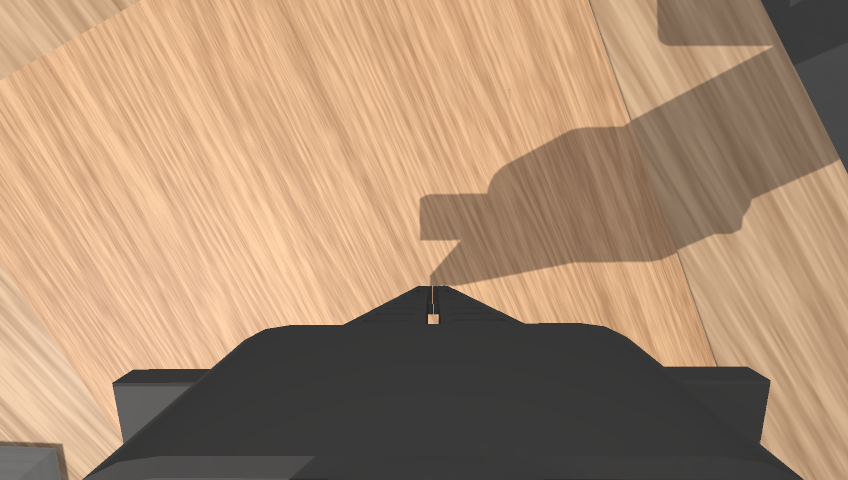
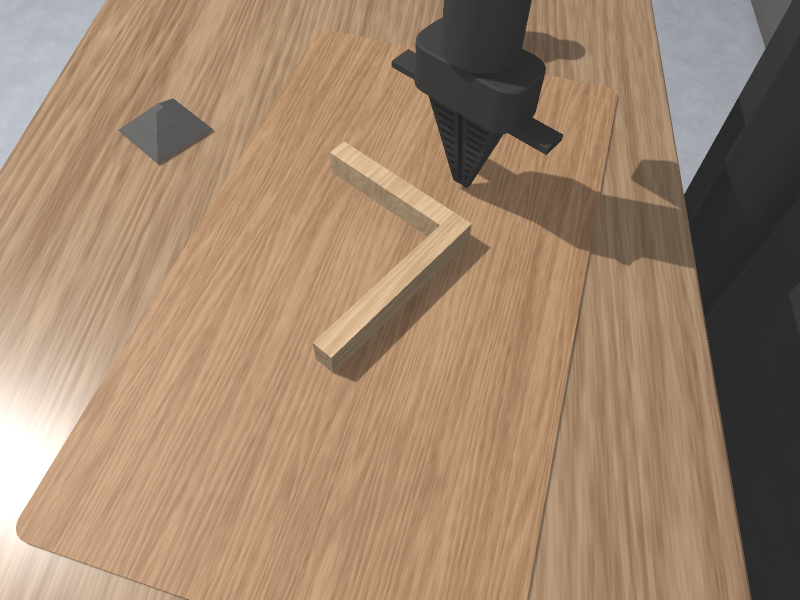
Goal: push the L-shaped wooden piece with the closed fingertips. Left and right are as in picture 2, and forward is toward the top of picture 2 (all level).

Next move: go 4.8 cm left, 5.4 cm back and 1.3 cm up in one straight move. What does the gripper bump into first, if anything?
The L-shaped wooden piece
